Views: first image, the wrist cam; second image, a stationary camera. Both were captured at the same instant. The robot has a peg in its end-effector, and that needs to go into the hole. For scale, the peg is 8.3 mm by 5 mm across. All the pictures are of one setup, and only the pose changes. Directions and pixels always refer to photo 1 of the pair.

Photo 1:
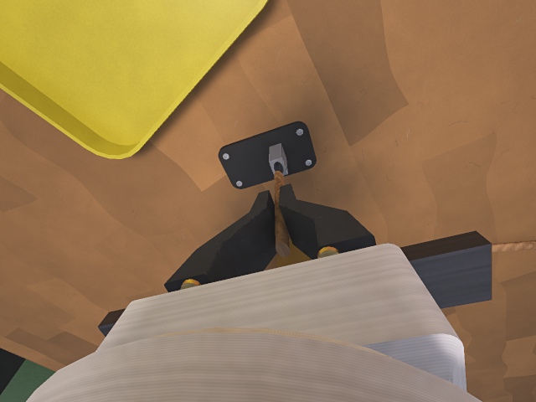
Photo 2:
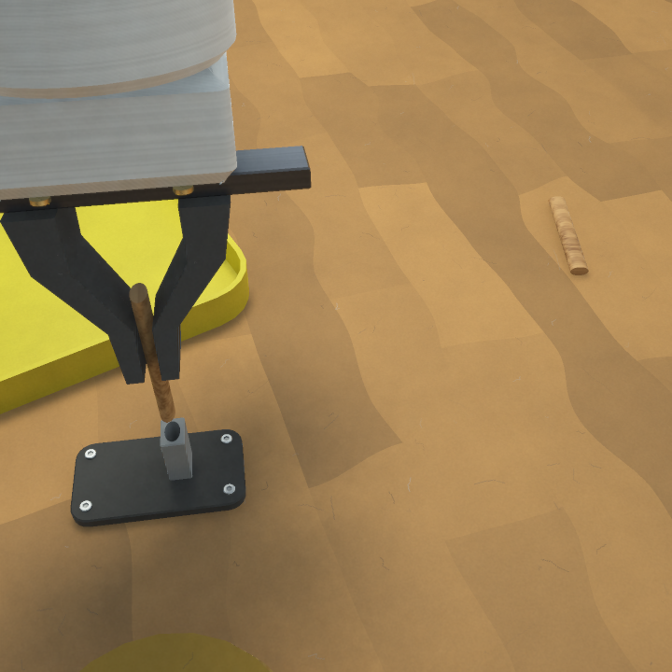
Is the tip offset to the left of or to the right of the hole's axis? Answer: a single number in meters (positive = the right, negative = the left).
0.000

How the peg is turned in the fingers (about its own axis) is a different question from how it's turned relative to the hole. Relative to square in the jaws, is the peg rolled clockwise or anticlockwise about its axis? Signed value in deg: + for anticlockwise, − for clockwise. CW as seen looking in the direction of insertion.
0
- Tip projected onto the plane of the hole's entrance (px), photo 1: [278, 168]
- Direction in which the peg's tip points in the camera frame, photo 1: [0.01, -0.58, 0.81]
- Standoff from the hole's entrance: 0.010 m

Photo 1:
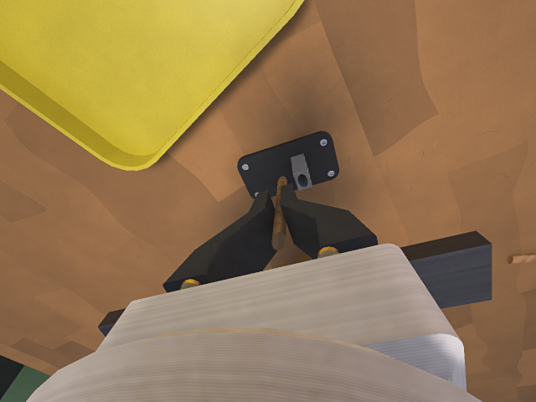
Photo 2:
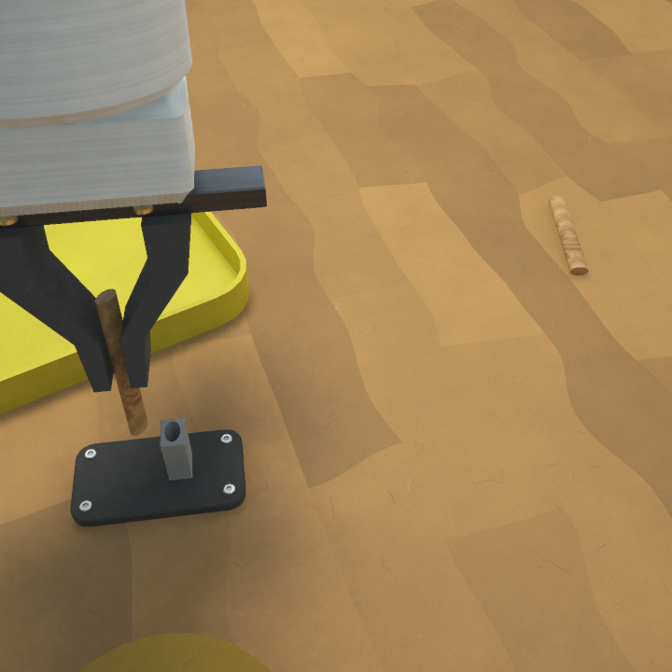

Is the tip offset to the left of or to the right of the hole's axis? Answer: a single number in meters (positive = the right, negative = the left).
-0.011

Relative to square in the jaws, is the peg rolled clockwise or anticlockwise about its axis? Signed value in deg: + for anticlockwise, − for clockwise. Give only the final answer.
-26
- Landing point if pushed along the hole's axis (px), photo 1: [282, 182]
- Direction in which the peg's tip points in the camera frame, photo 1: [0.07, -0.46, 0.89]
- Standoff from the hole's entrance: 0.001 m
